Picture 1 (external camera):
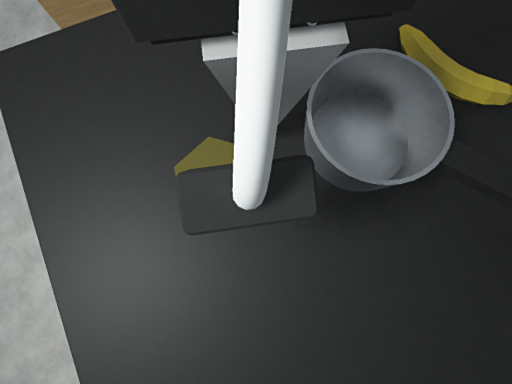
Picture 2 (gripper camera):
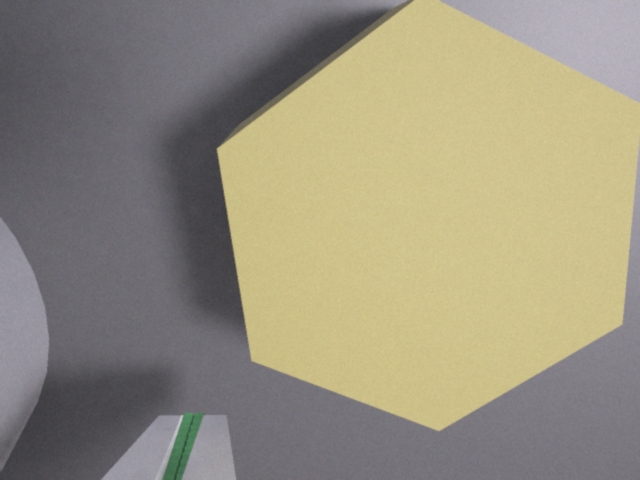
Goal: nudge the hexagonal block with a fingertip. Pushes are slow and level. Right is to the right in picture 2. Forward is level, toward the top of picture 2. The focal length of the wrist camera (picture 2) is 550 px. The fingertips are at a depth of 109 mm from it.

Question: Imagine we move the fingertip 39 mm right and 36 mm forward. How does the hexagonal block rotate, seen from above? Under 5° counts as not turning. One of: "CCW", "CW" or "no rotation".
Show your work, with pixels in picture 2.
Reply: The push goes from (196, 429) to (403, 258).
In picture 2, it goes mostly right.
The center of mass is at (417, 217). Projected to the push's height, it's at (427, 233).
The push's line passes through the center of mass.
Pushing right, through the center of mass, slides it with almost no turn.
Answer: no rotation

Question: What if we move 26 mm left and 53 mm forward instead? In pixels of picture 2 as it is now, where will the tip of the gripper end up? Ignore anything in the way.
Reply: (12, 161)
